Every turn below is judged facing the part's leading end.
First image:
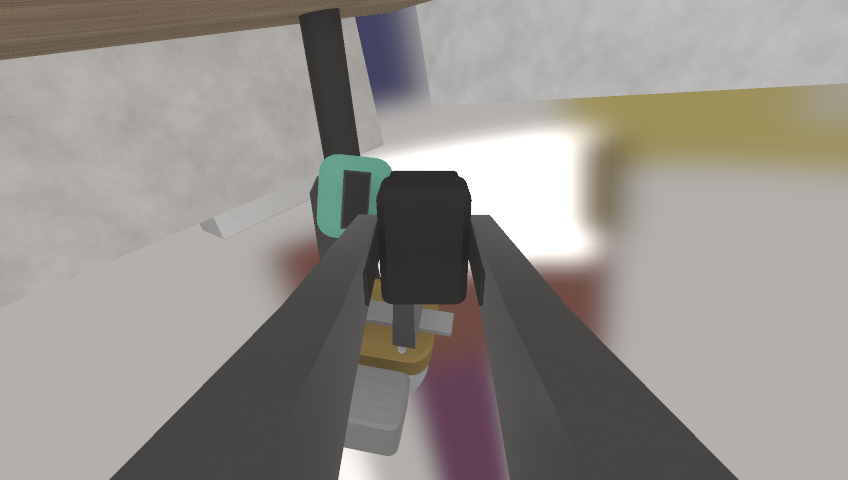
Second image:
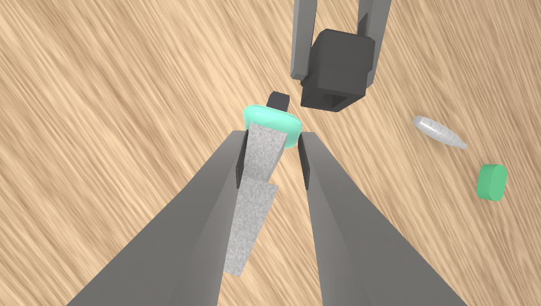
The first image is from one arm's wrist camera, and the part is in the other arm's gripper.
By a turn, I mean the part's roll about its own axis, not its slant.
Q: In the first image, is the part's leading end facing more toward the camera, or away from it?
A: toward
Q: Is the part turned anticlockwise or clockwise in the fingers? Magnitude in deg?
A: anticlockwise, 2°
